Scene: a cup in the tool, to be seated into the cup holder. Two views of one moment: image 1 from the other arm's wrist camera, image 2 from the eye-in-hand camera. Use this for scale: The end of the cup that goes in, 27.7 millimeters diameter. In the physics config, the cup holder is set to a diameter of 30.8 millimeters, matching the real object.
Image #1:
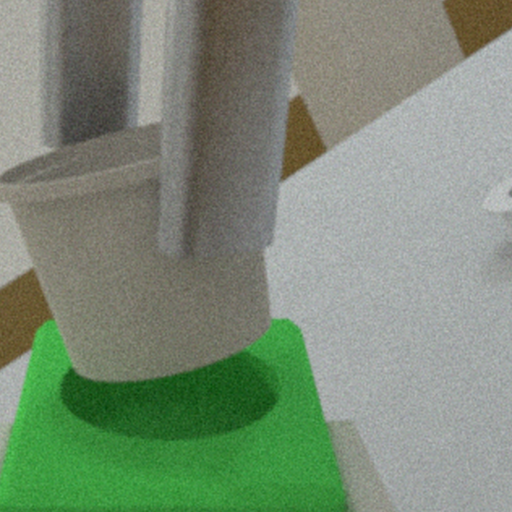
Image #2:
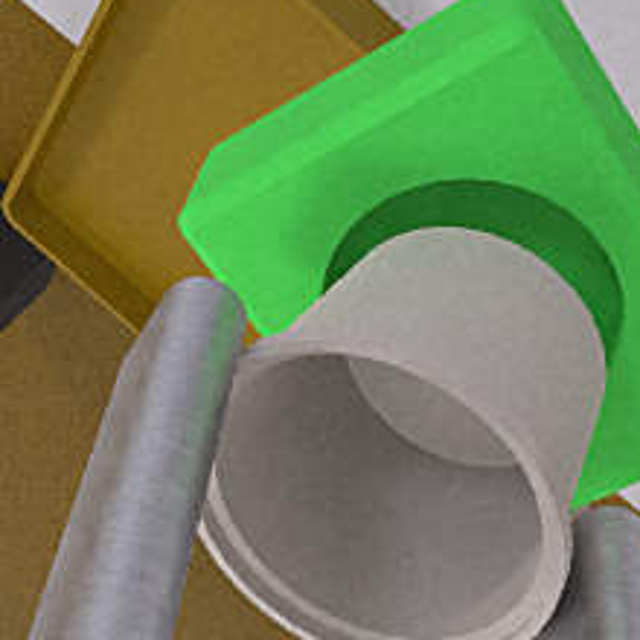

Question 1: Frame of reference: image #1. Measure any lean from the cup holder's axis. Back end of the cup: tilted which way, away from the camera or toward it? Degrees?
Away from the camera, 7°
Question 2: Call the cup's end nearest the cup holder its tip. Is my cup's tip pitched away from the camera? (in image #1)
No.
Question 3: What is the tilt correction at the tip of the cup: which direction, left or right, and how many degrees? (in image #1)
Left, 13°
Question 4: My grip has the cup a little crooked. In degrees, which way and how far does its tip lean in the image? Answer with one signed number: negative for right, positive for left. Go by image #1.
-13°
